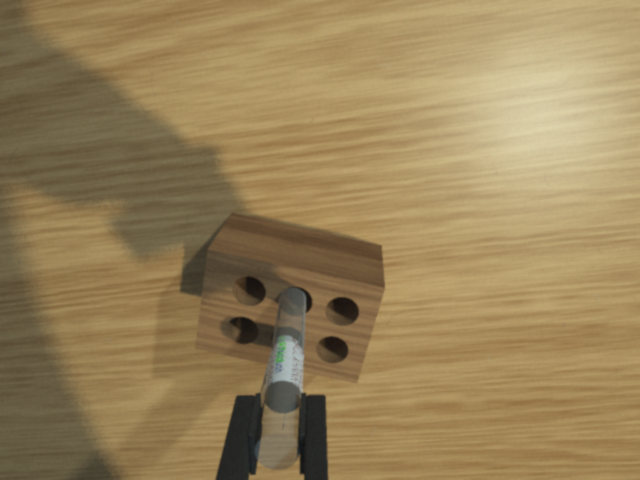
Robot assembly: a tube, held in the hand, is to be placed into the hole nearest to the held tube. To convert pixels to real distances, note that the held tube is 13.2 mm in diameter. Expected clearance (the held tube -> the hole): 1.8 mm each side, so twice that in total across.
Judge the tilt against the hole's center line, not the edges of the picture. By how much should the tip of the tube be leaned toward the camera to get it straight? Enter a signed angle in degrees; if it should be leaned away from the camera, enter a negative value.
6°
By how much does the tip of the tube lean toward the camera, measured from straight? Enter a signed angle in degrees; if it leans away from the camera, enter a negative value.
-6°
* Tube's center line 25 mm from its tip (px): (290, 322)
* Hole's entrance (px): (295, 301)
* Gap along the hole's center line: 1 mm
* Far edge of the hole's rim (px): (292, 315)
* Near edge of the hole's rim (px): (299, 287)
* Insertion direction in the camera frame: [0.08, -0.40, 0.92]
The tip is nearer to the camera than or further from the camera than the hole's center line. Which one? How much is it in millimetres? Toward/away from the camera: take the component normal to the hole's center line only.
2 mm nearer
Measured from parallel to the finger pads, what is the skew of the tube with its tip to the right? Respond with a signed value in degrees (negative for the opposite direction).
0
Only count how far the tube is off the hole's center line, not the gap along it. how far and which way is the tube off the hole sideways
2 mm left
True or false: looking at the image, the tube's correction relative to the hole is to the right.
True
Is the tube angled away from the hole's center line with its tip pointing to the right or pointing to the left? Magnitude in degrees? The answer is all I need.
3° left
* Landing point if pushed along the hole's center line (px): (293, 298)
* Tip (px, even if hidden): (292, 298)
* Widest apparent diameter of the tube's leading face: 24 px
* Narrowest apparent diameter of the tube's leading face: 22 px
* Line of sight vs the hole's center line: 31°
